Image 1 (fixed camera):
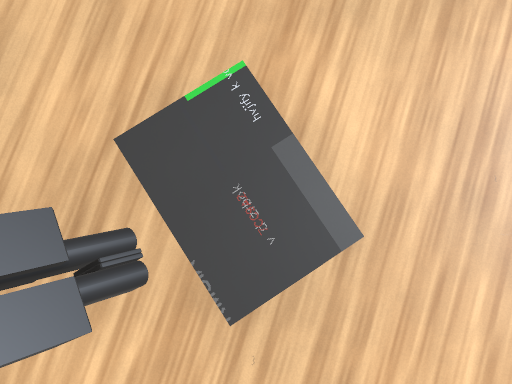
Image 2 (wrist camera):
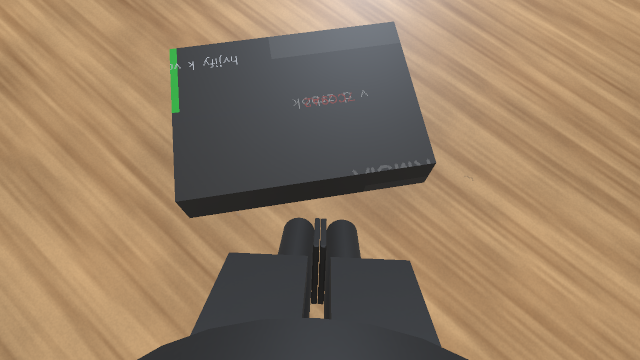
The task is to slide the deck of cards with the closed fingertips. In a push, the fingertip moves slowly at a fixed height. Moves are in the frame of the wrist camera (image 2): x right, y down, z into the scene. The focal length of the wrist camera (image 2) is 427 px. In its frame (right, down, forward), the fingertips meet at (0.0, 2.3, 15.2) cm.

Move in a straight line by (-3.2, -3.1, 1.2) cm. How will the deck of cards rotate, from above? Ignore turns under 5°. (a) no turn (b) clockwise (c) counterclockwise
b

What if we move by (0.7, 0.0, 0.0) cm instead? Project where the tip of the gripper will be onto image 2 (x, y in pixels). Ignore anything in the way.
(338, 244)
